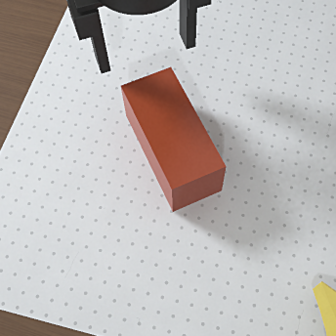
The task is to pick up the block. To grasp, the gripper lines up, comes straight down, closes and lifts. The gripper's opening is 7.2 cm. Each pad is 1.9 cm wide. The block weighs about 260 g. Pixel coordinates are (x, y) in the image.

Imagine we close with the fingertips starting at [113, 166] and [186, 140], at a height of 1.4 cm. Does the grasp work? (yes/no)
no
